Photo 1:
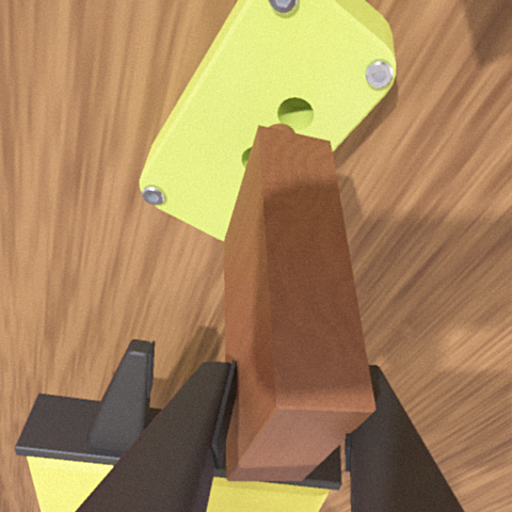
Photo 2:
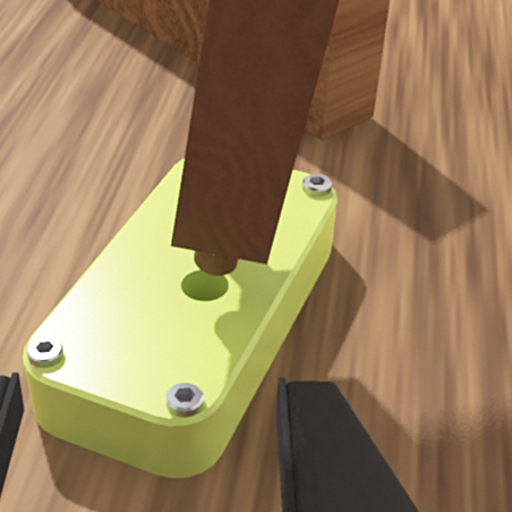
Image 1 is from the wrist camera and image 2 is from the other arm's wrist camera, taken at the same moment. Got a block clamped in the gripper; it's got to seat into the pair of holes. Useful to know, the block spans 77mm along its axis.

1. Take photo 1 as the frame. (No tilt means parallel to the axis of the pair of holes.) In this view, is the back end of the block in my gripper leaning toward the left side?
No

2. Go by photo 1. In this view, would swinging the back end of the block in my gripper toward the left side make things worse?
No

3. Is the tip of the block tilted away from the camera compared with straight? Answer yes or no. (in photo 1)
no

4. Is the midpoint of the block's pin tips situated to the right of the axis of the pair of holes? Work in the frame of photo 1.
no

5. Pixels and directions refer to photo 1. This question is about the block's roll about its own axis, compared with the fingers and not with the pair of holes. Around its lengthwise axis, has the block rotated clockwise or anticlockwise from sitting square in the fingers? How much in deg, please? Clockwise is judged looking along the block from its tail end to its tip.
20° clockwise

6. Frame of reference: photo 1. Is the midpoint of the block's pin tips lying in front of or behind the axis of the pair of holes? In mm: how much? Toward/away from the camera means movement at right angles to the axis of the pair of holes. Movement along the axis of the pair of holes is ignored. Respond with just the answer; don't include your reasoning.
1.8 mm behind

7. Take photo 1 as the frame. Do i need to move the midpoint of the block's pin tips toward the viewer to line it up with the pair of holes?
yes

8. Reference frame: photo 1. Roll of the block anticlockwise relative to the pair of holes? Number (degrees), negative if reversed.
18

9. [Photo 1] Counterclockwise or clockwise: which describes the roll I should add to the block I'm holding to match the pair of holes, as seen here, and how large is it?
Clockwise, 18°.
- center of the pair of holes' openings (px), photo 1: (276, 138)
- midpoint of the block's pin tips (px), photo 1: (269, 163)
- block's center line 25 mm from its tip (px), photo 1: (275, 236)
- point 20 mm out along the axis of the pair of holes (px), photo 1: (270, 186)
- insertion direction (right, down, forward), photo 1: [0.03, -0.79, 0.61]
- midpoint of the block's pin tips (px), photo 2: (220, 230)
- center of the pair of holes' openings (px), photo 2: (223, 258)
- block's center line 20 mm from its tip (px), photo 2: (237, 147)
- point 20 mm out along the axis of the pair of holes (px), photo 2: (224, 175)
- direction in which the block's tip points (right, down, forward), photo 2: [-0.14, 0.68, 0.72]
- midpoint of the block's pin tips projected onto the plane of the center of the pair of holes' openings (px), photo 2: (219, 264)
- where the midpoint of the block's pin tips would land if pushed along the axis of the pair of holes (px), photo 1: (272, 144)

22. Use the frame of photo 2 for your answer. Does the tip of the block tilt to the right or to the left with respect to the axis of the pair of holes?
left

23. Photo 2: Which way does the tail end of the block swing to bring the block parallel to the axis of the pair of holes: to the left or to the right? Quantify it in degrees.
9° left
